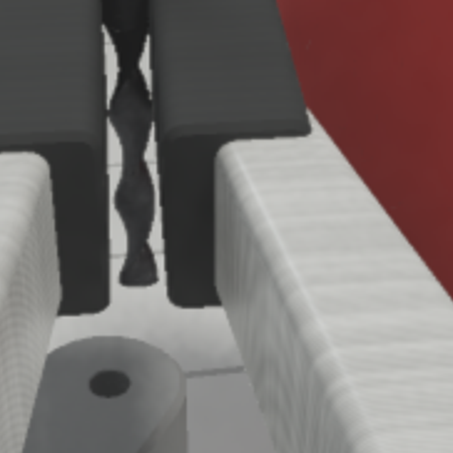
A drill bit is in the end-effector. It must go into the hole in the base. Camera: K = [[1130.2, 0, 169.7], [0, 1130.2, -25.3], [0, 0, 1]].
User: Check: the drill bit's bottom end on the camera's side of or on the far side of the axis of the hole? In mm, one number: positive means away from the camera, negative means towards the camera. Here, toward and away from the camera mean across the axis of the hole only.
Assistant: -2.1
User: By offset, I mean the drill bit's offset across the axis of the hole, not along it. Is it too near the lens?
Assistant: Yes
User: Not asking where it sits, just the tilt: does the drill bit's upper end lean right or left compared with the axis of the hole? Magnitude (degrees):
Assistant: 0.8° left
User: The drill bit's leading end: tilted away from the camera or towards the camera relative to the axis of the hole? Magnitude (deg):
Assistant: 11.0° away
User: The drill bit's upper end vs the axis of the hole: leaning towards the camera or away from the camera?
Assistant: towards
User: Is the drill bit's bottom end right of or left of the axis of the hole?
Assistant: right
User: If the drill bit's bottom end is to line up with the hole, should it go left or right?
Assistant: left
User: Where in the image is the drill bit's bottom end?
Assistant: (138, 281)
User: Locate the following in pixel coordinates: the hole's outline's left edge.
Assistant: (89, 384)
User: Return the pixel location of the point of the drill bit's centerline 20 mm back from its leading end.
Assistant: (130, 113)
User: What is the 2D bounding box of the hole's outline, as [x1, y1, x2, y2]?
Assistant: [89, 369, 130, 396]
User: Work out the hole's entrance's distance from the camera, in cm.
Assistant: 12.3 cm
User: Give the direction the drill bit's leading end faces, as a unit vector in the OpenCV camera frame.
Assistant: [0.02, 0.87, 0.49]
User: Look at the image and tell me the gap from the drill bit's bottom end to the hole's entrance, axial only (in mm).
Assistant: 13.2
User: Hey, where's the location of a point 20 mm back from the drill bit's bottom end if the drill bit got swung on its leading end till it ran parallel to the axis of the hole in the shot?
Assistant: (131, 91)
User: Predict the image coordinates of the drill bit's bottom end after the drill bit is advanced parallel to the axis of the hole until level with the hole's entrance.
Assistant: (142, 394)
